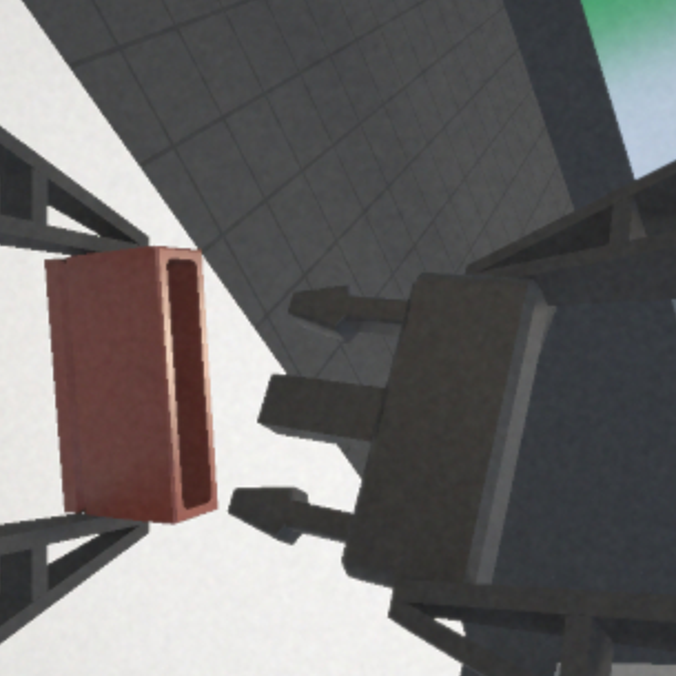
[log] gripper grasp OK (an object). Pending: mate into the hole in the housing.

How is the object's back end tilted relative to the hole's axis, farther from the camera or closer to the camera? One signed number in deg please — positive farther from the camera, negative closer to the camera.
4

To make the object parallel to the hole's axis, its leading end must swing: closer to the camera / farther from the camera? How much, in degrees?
4° farther

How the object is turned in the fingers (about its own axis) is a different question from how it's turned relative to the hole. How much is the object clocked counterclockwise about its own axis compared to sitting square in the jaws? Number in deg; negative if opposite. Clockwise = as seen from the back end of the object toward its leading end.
12

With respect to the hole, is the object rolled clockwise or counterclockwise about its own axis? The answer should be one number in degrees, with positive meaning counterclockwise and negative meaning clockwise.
-25

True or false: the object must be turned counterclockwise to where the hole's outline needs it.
True

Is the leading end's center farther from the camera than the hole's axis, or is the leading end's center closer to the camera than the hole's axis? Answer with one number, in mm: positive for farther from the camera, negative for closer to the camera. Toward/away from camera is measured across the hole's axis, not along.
0.4
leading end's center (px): (271, 403)
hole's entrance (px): (190, 384)
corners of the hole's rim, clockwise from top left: (165, 257), (196, 260), (212, 501), (183, 511)
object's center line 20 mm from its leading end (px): (415, 425)
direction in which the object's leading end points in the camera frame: [-0.89, -0.12, 0.43]
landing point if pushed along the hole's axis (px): (191, 403)
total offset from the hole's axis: 2.6 mm
